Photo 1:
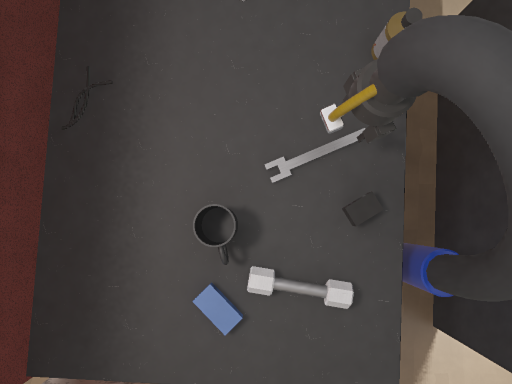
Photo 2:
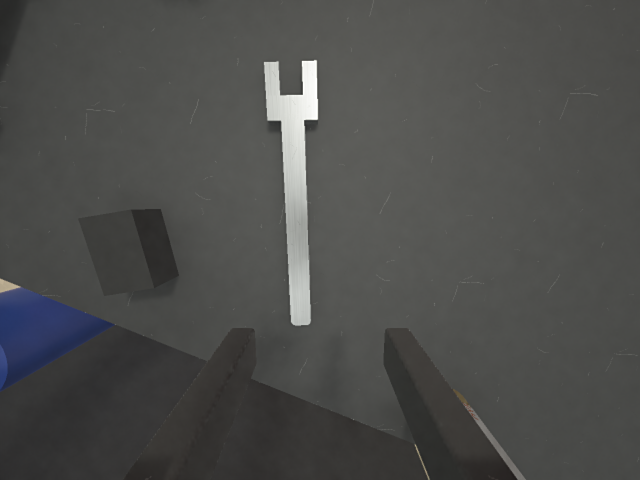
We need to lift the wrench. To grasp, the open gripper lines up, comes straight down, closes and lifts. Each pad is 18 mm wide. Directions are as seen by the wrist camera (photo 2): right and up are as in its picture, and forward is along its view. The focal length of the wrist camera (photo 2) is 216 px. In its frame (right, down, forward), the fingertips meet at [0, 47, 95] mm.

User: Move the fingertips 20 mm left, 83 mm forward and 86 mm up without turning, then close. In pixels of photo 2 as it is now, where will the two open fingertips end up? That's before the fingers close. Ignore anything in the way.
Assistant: [262, 192] and [330, 192]

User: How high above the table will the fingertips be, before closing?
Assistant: 6 mm

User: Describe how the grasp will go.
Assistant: It's held firmly, and lifts cleanly.
